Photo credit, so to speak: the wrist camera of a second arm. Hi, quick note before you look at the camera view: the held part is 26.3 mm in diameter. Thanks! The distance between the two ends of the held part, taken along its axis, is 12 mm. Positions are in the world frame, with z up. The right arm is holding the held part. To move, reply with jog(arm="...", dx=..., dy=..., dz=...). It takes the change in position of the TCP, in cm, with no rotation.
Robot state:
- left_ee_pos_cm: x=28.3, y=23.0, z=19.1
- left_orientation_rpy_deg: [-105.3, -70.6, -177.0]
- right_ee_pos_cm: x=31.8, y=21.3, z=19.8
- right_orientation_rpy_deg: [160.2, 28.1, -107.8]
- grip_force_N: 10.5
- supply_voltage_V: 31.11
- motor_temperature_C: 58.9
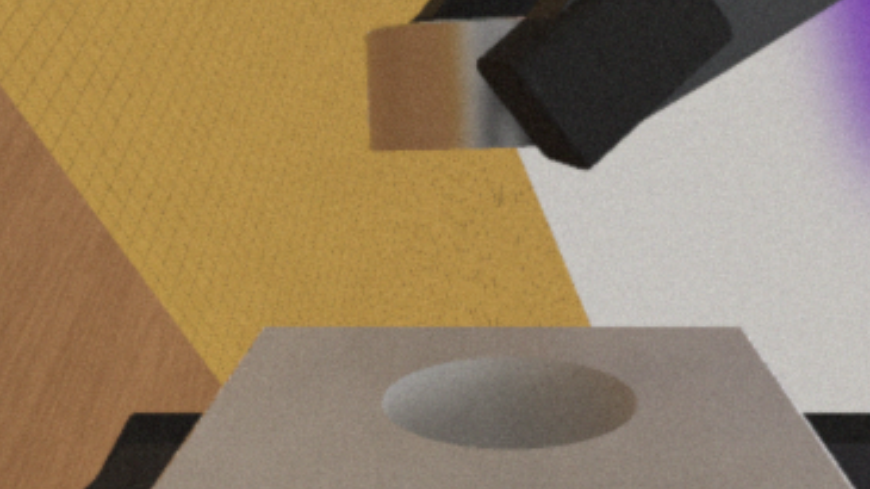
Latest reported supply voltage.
31.11 V
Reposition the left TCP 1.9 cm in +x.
jog(arm="left", dx=1.9, dy=0.0, dz=0.0)
